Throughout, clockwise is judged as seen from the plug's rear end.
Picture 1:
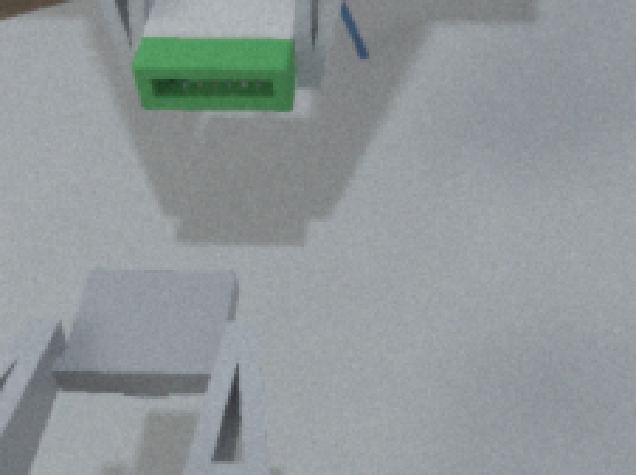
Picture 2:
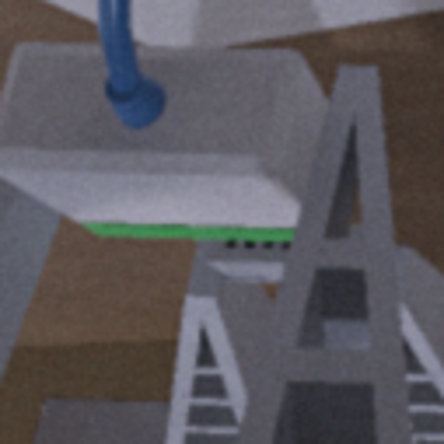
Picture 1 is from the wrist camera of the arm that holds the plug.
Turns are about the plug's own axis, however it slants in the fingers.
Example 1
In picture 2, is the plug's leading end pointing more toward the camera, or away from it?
Toward
